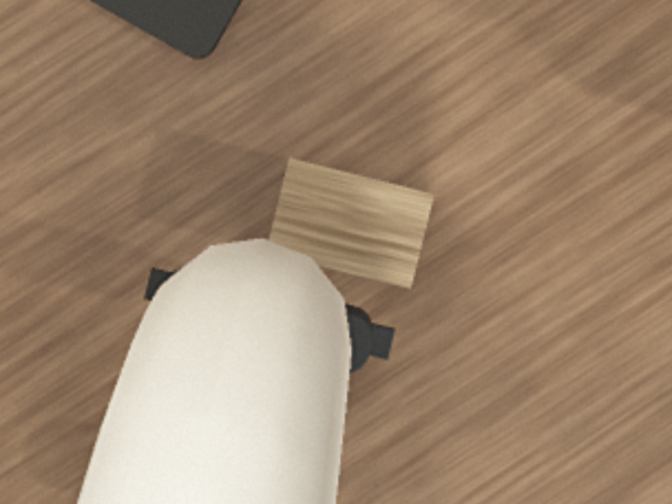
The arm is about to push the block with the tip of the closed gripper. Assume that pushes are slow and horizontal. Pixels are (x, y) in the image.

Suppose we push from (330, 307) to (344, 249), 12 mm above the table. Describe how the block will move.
It slides along with almost no turn.
